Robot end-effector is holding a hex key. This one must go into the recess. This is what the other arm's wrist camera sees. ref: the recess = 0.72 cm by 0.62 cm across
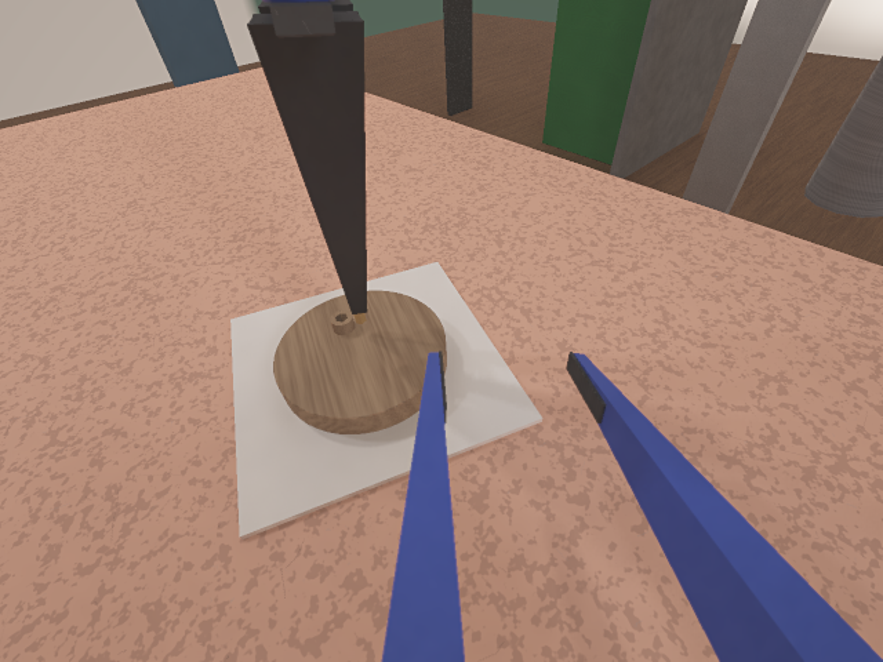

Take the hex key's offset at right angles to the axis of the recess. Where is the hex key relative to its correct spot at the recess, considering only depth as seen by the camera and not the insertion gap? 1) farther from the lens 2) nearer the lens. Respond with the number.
2

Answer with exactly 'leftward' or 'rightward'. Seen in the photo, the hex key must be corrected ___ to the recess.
leftward
